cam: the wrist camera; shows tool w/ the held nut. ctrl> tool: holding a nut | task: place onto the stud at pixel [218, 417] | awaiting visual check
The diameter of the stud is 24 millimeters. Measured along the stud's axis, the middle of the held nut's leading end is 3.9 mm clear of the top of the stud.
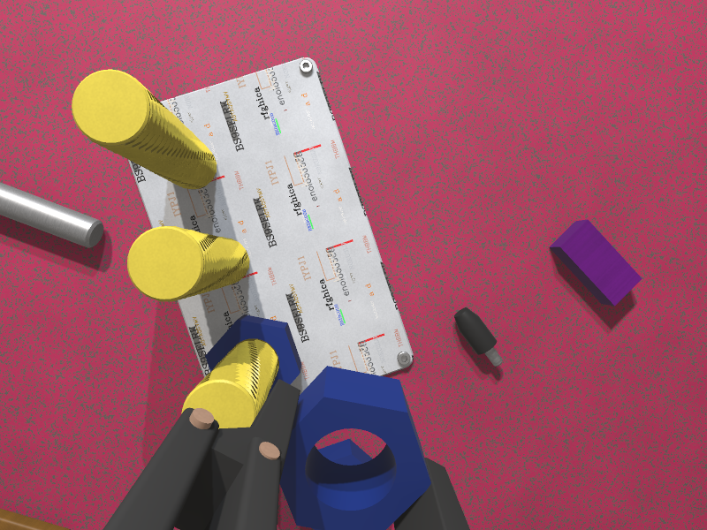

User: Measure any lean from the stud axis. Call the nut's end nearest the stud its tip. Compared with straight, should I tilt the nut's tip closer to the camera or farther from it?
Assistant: Farther from the camera.
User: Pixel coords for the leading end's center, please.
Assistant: [350, 429]
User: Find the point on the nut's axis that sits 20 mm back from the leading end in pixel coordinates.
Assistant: [350, 469]
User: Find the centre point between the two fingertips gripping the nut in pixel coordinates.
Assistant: [347, 450]
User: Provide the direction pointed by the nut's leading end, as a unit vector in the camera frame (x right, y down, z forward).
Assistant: [-0.01, -0.19, 0.98]
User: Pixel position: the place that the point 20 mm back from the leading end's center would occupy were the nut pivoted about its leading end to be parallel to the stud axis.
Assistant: [354, 456]
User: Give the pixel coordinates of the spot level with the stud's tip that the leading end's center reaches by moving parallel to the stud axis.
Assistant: [349, 425]
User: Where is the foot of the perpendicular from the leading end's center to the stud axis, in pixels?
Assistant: [215, 421]
